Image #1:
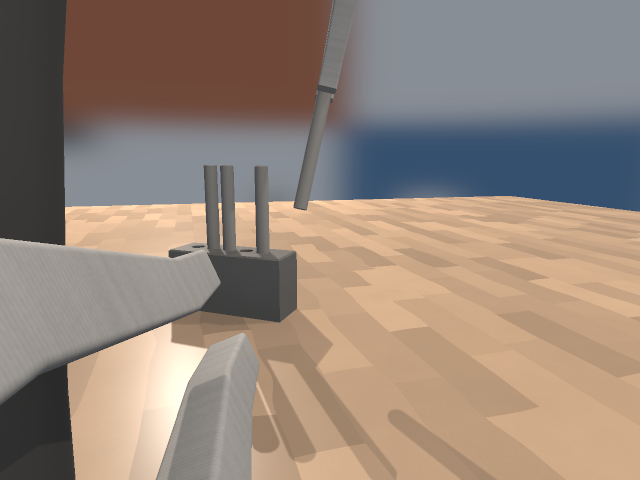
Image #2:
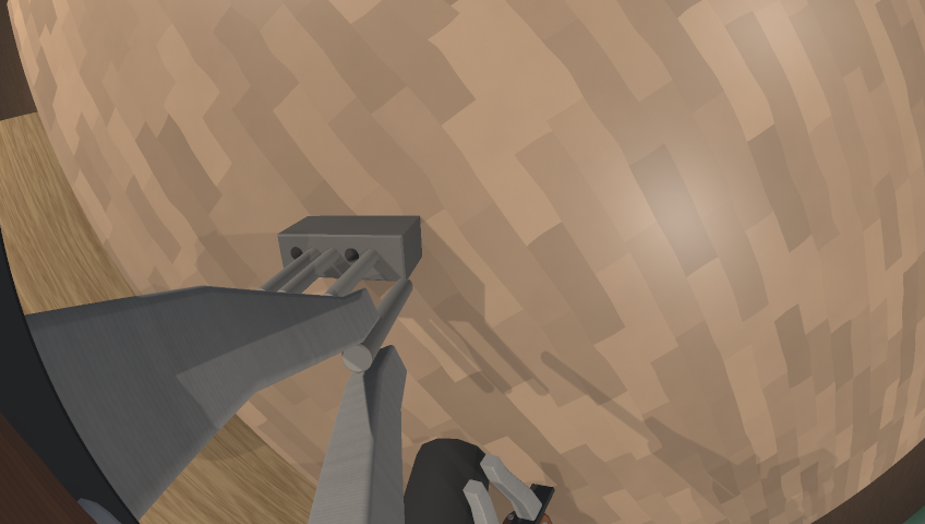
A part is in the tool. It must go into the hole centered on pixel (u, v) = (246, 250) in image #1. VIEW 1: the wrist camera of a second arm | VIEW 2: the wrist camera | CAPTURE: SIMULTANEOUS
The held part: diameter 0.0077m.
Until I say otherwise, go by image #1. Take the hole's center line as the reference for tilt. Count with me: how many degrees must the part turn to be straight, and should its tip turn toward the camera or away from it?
8 degrees, away from the camera.
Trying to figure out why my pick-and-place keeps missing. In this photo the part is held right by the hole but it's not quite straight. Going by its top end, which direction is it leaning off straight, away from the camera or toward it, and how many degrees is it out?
Away from the camera, 8°
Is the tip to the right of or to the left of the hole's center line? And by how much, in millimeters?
31.0 mm right
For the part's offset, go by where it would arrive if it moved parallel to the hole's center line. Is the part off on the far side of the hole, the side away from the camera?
No
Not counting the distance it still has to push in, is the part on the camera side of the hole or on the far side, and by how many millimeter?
On the camera side, 18.2 mm.
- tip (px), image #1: (299, 209)
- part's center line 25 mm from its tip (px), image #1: (309, 164)
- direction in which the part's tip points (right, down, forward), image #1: [-0.21, 0.98, 0.02]
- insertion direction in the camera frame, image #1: [-0.01, 0.98, 0.19]
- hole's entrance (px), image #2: (351, 255)
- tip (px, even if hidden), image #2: (404, 286)
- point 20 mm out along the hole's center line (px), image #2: (335, 271)
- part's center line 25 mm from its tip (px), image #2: (394, 301)
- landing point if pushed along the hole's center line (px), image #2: (419, 262)
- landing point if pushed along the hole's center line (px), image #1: (300, 256)
